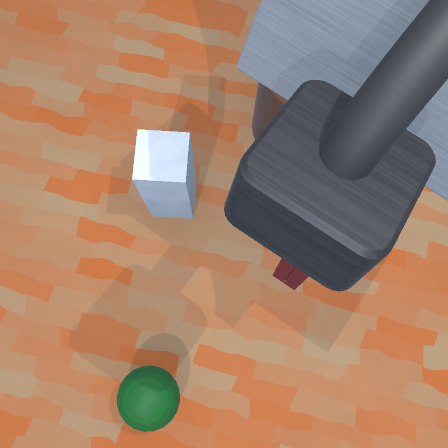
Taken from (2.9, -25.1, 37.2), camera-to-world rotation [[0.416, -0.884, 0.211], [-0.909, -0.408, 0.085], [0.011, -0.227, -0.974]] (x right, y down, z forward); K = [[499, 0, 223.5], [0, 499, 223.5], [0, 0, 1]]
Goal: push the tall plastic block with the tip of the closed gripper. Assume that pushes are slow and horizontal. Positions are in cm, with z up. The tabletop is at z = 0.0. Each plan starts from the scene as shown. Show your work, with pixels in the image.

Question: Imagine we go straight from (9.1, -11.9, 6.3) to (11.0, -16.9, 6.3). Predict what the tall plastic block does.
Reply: Center of mass: (168, 179)
Path: (74, 165) to (155, 170)
The push is 6.3 cm up, and the edge of the base is 1.6 cm past the center of mass.
Tipping takes table friction over about 0.3, and most tables have more.
Answer: It starts to tip over.

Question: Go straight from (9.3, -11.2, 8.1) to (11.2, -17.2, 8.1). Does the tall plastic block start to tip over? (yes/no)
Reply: Center of mass: (168, 179)
Path: (57, 147) to (158, 159)
The push is 8.1 cm up, and the edge of the base is 1.6 cm past the center of mass.
Tipping takes table friction over about 0.2, and most tables have more.
Answer: yes
